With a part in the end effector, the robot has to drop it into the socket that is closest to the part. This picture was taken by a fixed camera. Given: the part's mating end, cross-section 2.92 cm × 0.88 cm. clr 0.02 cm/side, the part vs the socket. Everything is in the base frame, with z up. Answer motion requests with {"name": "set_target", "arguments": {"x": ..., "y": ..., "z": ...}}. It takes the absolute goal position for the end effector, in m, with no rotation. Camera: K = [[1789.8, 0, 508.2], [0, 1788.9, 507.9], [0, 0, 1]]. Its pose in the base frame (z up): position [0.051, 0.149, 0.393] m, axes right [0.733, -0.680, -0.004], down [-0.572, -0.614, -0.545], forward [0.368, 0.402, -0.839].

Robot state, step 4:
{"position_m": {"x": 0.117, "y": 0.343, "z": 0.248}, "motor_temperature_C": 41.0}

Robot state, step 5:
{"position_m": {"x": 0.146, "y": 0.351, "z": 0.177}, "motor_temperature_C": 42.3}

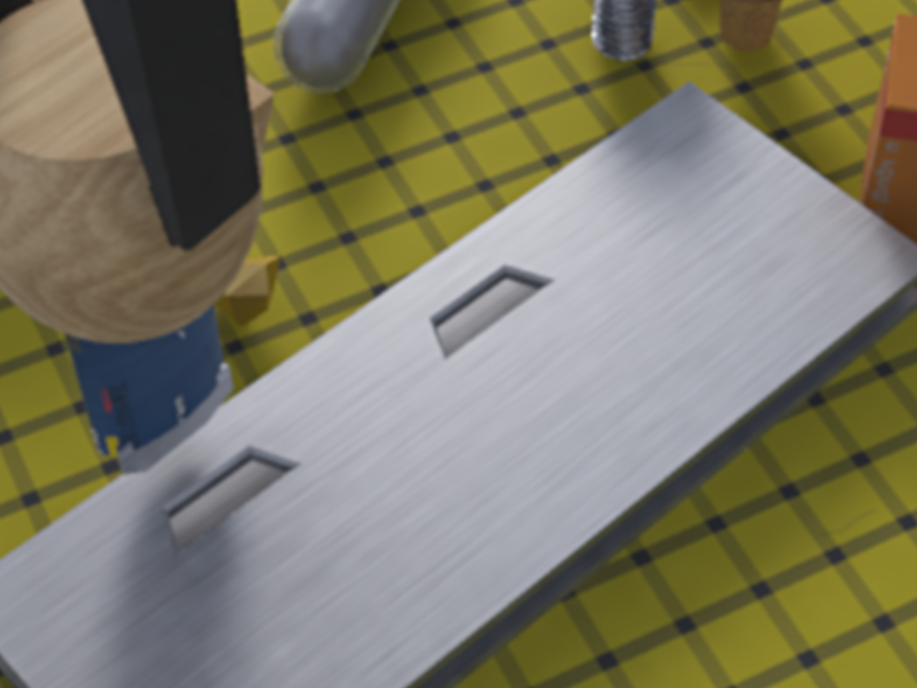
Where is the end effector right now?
{"x": 0.146, "y": 0.351, "z": 0.177}
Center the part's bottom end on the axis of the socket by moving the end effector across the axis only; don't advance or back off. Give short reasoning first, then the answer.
Now at {"x": 0.146, "y": 0.351, "z": 0.177}
Move by {"x": 0.002, "y": -0.015, "z": 0.000}
x: 0.146 + 0.002 = 0.148
y: 0.351 - 0.015 = 0.336
z: 0.177 + 0.000 = 0.177
=> {"name": "set_target", "arguments": {"x": 0.148, "y": 0.336, "z": 0.177}}
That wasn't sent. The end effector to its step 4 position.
{"name": "set_target", "arguments": {"x": 0.117, "y": 0.343, "z": 0.248}}
